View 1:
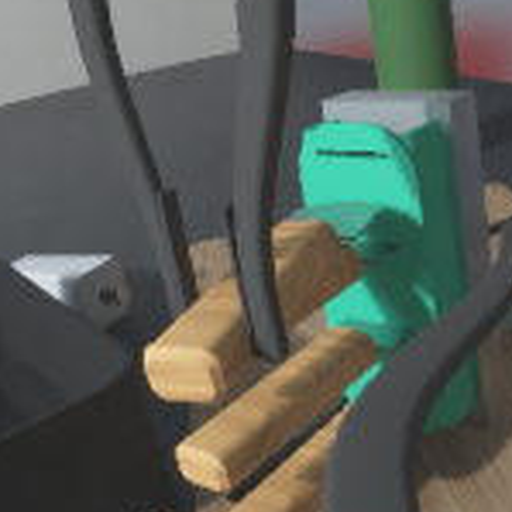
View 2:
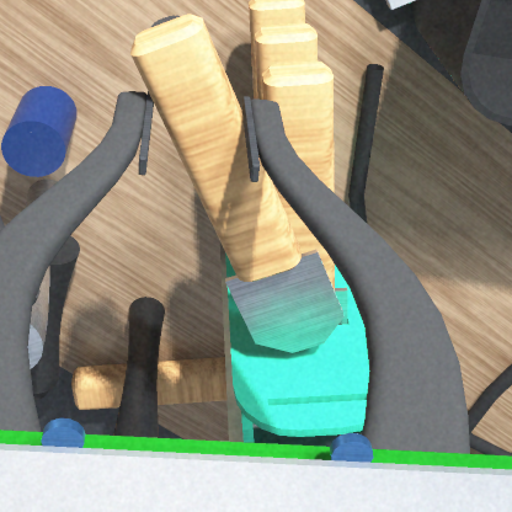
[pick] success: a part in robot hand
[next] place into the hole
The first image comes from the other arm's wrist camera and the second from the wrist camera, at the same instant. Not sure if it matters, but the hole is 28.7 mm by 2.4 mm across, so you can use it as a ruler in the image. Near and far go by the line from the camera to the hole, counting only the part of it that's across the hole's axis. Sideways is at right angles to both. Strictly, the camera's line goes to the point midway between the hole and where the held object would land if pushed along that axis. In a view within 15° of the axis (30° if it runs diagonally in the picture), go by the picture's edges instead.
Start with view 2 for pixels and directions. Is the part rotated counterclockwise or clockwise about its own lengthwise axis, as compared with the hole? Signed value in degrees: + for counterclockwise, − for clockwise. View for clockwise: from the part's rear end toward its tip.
0
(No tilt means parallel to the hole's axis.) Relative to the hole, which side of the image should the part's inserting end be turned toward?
Left
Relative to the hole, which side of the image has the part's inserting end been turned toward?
Right
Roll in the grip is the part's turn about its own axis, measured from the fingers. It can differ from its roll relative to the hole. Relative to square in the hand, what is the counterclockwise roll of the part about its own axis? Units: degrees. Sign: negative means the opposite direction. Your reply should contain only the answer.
0
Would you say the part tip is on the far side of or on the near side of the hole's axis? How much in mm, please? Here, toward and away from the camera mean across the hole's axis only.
13.2 mm to the far side
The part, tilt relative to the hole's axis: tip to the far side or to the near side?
far side
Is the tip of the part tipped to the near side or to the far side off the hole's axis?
far side
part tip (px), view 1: (346, 201)
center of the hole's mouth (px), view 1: (350, 154)
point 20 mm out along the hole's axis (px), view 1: (312, 173)
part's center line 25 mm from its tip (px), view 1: (319, 229)
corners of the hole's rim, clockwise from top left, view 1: (315, 149), (387, 152), (388, 160), (316, 156)
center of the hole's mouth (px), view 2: (317, 399)
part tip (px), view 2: (307, 347)
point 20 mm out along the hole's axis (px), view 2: (316, 346)
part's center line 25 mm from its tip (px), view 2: (280, 286)
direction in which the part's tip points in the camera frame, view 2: [0.38, 0.84, 0.38]
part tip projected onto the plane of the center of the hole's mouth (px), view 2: (308, 364)
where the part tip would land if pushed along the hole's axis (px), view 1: (358, 194)
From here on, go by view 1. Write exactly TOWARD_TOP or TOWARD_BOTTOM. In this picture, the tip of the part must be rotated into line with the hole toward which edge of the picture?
TOWARD_BOTTOM
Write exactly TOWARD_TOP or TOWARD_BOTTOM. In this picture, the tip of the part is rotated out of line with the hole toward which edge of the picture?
TOWARD_TOP
